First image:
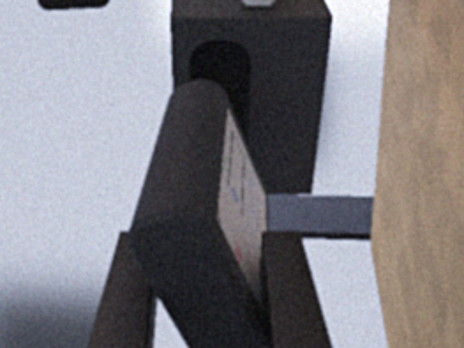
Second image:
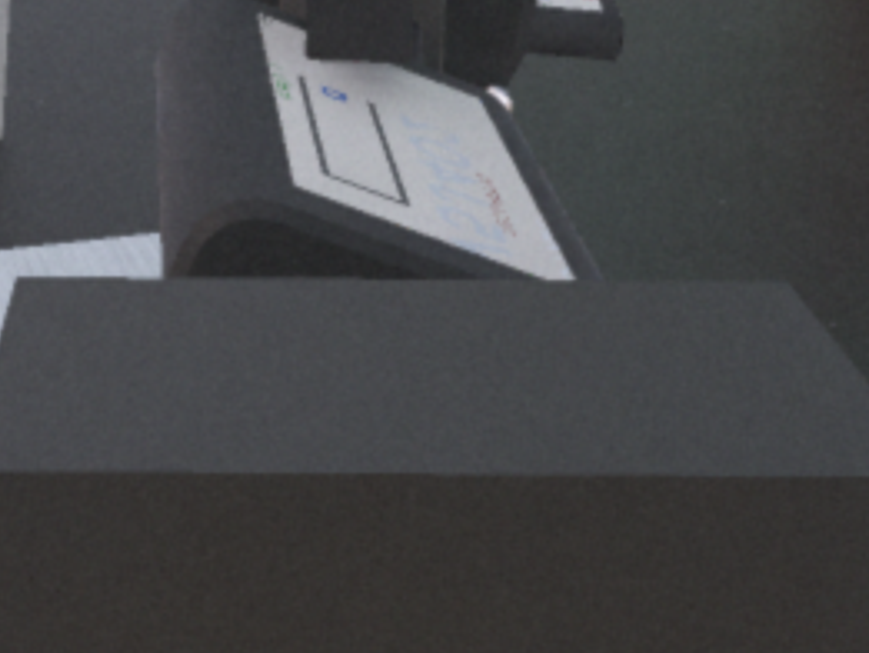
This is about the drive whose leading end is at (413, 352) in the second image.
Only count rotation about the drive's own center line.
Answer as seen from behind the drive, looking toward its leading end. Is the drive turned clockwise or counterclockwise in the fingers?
counterclockwise
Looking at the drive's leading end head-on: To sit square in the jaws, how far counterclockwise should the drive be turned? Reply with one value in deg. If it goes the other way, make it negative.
22.2
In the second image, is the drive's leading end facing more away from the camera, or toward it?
toward
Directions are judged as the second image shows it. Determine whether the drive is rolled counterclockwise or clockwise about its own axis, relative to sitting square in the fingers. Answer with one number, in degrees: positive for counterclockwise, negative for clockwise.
-22.2
